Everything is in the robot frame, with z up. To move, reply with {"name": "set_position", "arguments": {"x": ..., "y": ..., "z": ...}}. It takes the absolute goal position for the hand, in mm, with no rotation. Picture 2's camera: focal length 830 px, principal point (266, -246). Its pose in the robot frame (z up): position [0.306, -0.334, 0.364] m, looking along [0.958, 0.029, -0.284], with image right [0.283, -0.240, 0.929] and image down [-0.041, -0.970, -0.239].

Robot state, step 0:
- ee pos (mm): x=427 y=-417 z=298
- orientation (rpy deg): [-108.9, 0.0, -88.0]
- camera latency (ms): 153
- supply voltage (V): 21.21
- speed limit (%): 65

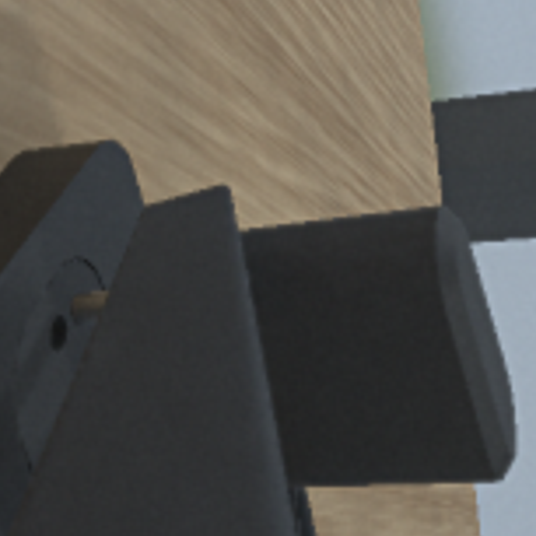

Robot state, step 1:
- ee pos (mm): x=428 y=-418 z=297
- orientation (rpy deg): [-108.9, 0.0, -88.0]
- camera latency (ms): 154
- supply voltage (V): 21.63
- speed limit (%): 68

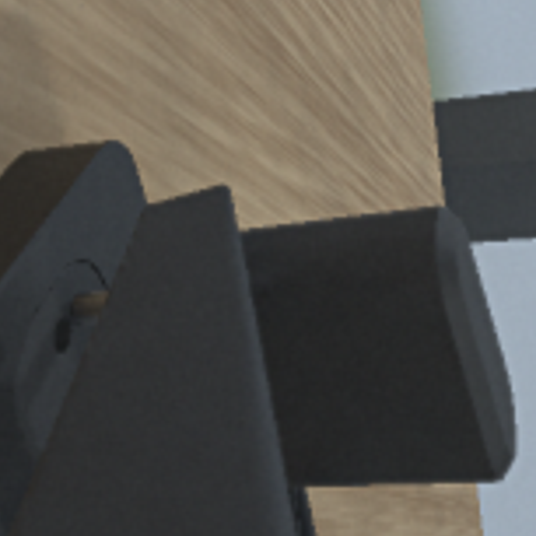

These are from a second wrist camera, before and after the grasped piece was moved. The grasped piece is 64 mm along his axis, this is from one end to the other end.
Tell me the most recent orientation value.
[-108.9, 0.0, -88.0]
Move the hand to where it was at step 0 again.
{"name": "set_position", "arguments": {"x": 427, "y": -417, "z": 298}}
